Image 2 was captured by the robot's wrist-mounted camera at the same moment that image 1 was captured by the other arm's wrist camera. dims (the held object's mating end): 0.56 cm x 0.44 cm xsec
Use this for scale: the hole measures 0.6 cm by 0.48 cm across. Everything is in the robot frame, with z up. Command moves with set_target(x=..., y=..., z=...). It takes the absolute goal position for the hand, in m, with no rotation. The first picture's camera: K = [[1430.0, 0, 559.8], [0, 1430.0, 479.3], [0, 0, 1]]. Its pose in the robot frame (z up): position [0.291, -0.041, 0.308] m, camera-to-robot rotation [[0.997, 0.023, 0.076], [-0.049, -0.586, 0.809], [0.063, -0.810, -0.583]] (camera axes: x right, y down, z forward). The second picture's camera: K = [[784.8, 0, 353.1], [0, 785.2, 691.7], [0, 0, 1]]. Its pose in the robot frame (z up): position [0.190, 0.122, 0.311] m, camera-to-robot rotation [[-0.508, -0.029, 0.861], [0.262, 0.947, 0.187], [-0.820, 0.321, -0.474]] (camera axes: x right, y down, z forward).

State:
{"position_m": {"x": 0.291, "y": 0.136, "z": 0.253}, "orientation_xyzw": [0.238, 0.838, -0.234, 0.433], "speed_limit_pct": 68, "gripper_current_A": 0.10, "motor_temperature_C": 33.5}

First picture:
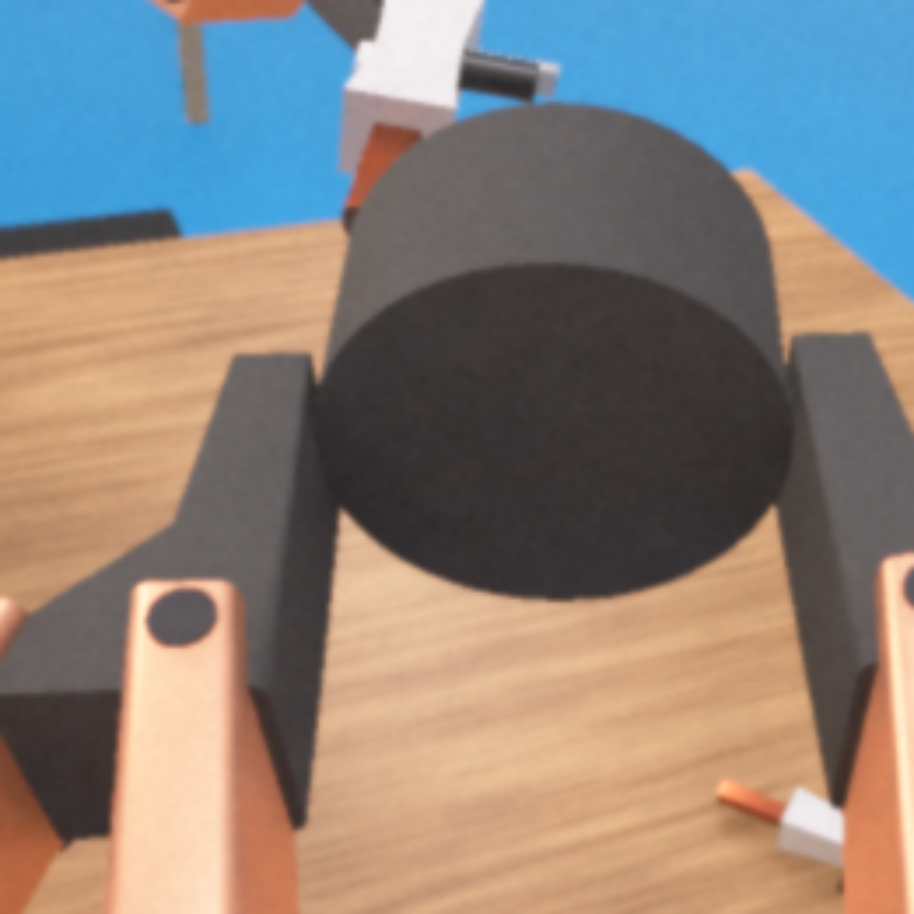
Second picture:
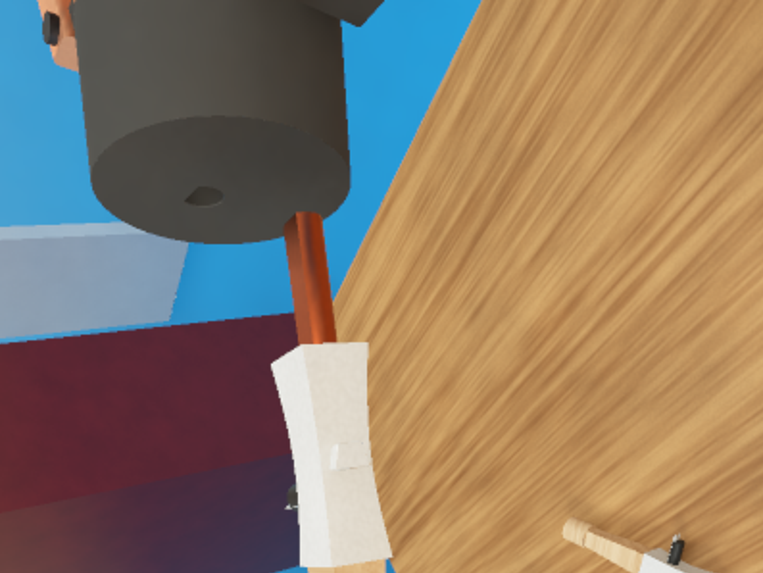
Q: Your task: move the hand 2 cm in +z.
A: set_target(x=0.291, y=0.136, z=0.273)
